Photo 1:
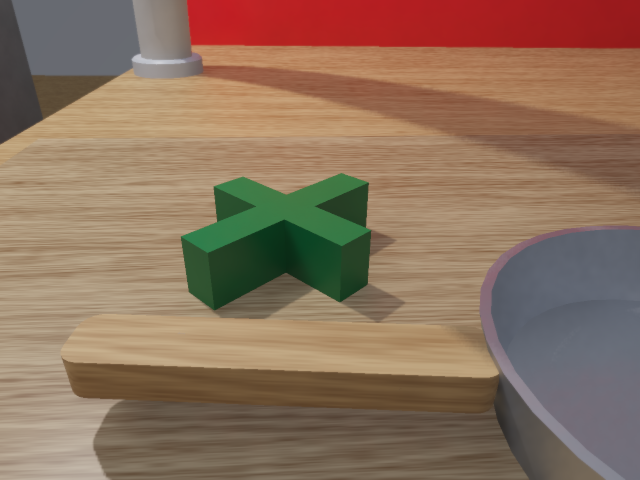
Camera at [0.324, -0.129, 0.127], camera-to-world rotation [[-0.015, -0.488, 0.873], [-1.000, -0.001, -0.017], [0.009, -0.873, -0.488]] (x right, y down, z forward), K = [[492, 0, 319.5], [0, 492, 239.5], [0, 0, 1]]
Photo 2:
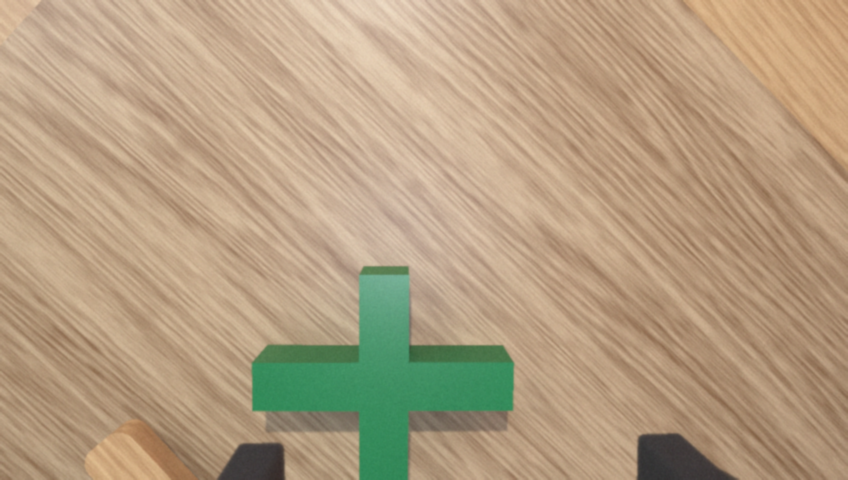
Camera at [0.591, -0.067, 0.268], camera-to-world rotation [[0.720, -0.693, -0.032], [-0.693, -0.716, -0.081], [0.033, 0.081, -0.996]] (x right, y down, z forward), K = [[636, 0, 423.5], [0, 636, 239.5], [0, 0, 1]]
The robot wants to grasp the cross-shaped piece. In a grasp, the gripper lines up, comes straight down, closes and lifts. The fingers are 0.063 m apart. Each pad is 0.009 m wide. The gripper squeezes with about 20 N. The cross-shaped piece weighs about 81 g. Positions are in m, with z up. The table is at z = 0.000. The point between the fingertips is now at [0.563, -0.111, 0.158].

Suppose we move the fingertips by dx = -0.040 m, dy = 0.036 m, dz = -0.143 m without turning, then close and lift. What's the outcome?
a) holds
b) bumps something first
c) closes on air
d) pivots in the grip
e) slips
b

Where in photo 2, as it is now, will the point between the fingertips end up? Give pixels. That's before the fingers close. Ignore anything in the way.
[296, 317]

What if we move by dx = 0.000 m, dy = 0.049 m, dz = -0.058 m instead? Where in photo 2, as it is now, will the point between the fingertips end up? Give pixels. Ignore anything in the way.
[315, 245]

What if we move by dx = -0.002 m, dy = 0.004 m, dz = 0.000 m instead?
[440, 459]
